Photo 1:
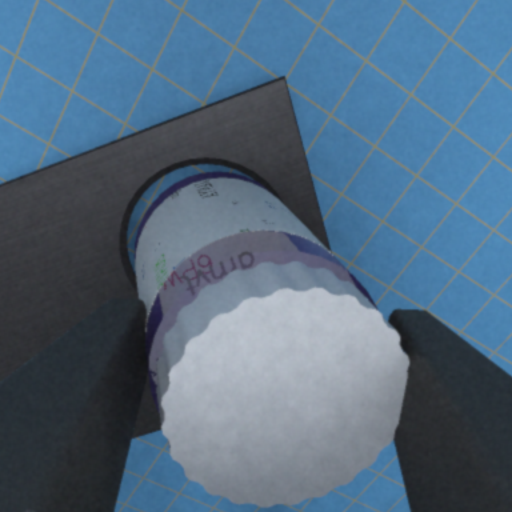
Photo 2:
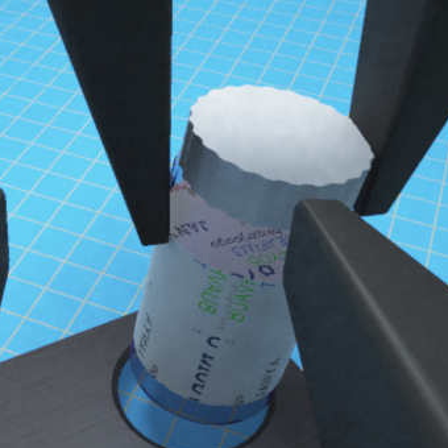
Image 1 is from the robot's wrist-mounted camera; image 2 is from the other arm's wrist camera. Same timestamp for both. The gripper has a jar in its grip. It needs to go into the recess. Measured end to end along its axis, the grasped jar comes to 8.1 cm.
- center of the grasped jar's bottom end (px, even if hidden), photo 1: (214, 252)
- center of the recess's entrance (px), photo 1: (207, 248)
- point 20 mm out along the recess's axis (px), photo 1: (207, 275)
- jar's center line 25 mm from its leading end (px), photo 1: (230, 285)
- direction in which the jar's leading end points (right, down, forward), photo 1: [-0.17, -0.49, 0.85]
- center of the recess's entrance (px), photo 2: (193, 386)
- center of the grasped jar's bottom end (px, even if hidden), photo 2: (201, 368)
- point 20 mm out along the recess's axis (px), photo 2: (199, 343)
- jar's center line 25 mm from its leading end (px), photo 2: (221, 309)
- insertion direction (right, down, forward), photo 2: [-0.01, 0.70, 0.72]
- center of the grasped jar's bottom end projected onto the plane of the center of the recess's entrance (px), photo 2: (199, 382)
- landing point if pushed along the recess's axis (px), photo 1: (214, 244)

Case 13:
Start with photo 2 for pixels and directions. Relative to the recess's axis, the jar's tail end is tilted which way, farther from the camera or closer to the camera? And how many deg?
4° farther

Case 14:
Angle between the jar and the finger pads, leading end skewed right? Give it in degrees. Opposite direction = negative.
-12

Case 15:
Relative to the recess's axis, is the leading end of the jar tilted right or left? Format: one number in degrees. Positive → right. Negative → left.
-6

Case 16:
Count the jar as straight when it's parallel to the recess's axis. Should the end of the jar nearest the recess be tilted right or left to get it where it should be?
right

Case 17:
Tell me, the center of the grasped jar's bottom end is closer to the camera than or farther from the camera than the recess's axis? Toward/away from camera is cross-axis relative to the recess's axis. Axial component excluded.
farther

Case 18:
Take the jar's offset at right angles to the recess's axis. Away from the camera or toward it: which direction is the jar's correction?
Toward the camera.

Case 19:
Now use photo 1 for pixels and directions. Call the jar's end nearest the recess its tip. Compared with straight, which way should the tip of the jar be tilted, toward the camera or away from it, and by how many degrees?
Toward the camera, 2°

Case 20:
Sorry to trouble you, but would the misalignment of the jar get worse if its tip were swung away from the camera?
Yes

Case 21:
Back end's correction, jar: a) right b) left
b

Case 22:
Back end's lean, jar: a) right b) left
a
